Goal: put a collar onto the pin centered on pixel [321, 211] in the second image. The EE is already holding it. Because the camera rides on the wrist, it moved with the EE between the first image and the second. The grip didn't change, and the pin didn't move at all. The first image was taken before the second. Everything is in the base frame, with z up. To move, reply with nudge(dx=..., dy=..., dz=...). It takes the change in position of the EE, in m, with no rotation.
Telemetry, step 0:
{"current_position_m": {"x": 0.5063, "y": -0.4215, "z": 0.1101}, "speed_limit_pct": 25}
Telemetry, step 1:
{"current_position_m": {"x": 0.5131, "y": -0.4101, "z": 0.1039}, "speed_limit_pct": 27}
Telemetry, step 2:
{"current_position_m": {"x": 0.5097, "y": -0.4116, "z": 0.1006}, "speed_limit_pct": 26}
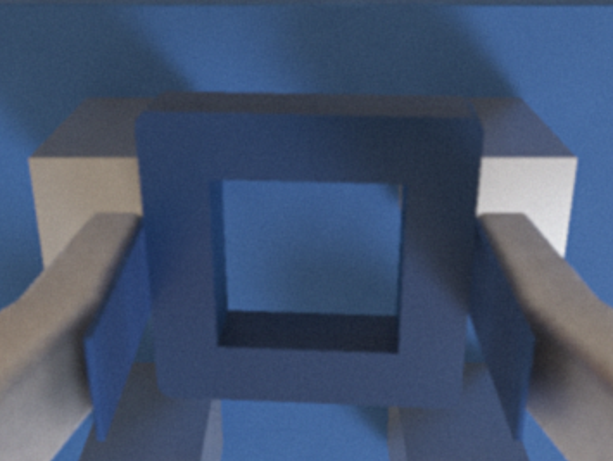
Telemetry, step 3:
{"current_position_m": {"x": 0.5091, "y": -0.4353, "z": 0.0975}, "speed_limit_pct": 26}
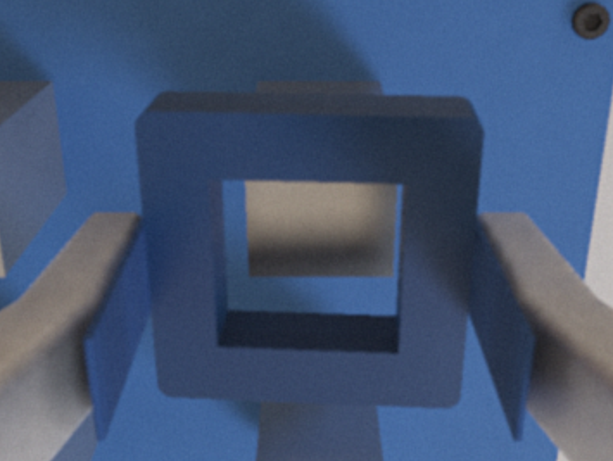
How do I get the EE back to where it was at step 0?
nudge(dx=-0.0028, dy=0.0138, dz=0.0126)
